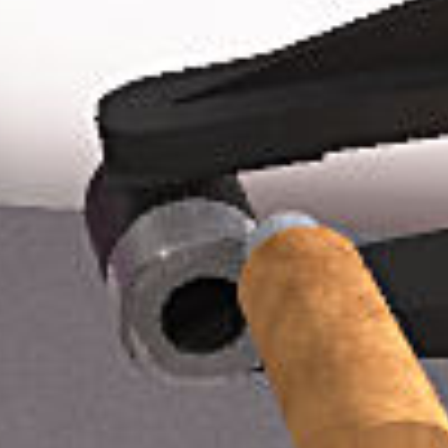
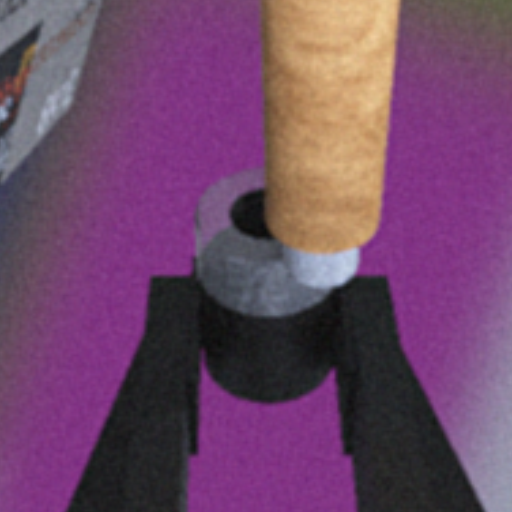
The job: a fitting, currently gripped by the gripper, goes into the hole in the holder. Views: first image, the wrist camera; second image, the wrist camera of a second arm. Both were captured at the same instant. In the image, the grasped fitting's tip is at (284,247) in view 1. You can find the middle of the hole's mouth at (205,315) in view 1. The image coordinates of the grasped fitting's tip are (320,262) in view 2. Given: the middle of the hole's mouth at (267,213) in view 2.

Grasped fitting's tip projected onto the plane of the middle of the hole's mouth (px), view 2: (320,266)
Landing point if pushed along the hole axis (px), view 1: (283,244)
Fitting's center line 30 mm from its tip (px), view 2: (328,33)
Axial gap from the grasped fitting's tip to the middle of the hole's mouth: 1 mm
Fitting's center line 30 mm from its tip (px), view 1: (361,414)
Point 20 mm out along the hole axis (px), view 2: (266,70)

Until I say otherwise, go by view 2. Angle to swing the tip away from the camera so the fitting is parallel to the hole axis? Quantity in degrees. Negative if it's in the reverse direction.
0

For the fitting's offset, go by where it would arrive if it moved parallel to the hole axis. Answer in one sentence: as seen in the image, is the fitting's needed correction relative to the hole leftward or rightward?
Its needed correction is leftward.

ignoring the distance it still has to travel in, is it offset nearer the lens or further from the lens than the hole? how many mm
nearer the lens, 8 mm

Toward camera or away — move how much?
8 mm away from the camera.
